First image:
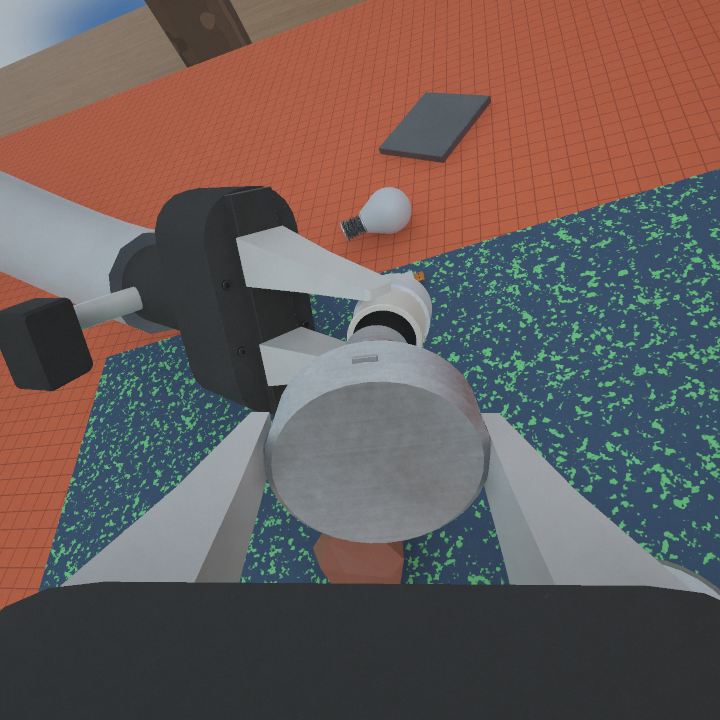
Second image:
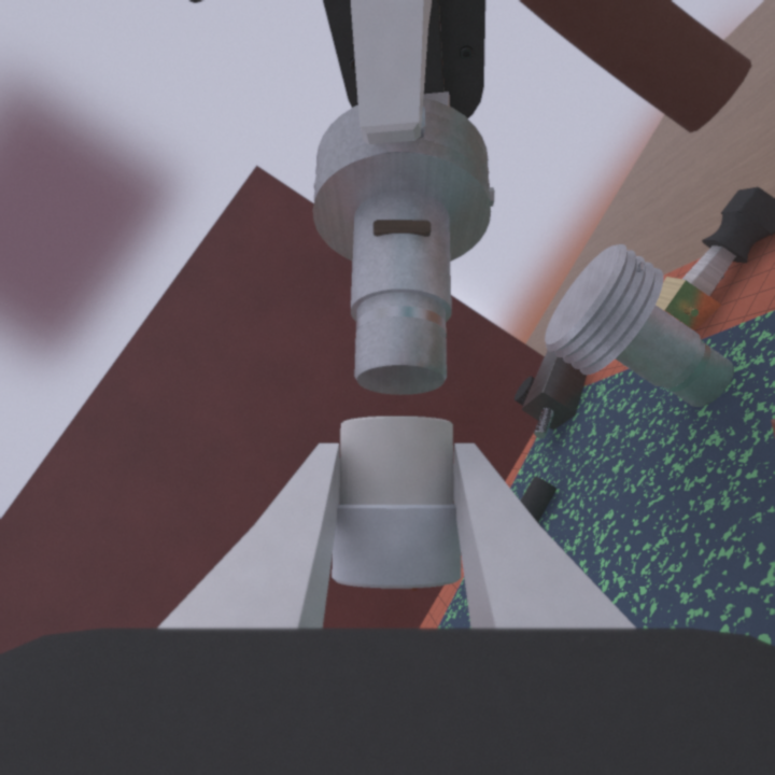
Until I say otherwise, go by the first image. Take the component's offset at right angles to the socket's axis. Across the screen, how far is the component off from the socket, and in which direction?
0.9 mm to the left

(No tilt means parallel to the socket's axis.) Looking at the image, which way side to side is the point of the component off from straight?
Left

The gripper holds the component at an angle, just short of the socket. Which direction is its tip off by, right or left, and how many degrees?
Left, 7.8 degrees

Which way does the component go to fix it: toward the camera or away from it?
Toward the camera, 1.5 mm.

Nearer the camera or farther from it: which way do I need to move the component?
Nearer the camera.

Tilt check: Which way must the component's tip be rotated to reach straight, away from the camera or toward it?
The tip must be rotated 3.1° toward the camera.

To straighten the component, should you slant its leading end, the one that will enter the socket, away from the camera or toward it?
toward

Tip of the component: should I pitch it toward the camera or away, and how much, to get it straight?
Toward, 3.1°
